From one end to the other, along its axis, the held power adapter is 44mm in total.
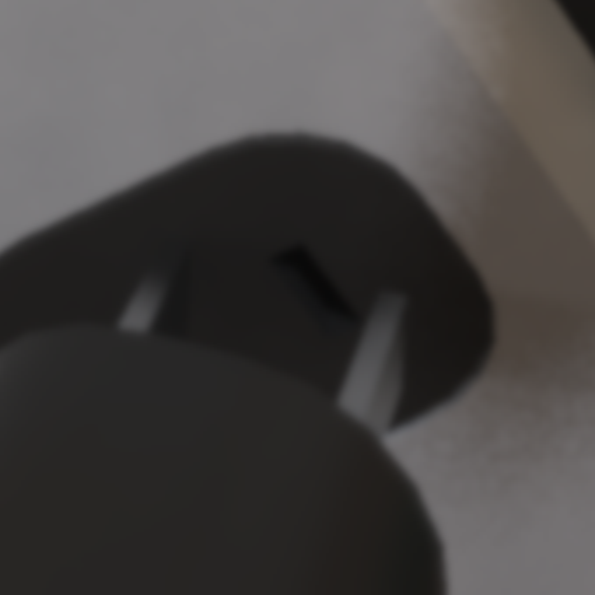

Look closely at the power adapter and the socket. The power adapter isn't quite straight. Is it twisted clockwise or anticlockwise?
clockwise

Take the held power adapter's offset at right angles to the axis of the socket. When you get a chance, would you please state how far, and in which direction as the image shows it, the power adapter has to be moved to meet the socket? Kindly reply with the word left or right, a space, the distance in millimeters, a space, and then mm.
left 3.6 mm

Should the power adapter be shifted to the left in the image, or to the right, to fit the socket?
It should be shifted to the left.

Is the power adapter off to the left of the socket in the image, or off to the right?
It's off to the right.

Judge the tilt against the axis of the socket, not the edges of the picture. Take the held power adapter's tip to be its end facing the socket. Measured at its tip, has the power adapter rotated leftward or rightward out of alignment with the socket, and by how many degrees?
Rightward, 18°

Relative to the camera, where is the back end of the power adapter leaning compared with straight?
Toward the camera

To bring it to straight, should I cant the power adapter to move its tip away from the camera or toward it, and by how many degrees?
Tip toward the camera, 9°

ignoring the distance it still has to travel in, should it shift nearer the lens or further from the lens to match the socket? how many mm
further from the lens, 4.4 mm

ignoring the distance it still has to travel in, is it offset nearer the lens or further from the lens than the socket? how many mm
nearer the lens, 4.4 mm

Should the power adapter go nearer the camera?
No
